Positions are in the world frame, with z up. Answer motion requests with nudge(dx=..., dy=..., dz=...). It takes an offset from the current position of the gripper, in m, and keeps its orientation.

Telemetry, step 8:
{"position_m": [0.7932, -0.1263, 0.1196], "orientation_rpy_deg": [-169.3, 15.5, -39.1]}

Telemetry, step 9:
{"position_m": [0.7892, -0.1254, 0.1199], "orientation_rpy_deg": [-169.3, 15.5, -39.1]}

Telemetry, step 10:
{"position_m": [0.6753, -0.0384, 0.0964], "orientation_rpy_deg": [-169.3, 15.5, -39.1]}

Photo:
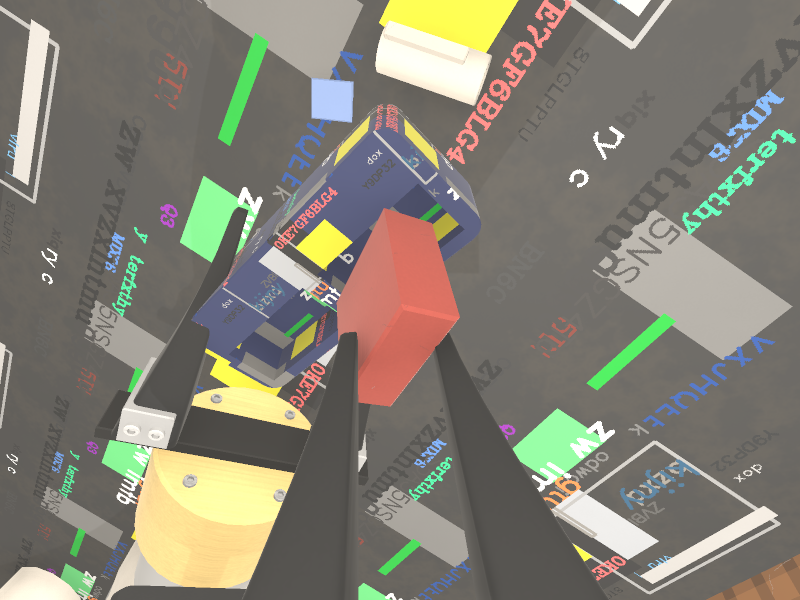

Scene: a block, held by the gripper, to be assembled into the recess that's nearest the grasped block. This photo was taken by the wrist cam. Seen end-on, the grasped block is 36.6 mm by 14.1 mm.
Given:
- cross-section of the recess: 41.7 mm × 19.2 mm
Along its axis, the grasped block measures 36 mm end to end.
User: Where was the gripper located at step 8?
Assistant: [0.7932, -0.1263, 0.1196]
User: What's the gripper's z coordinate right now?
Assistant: 0.0964 m
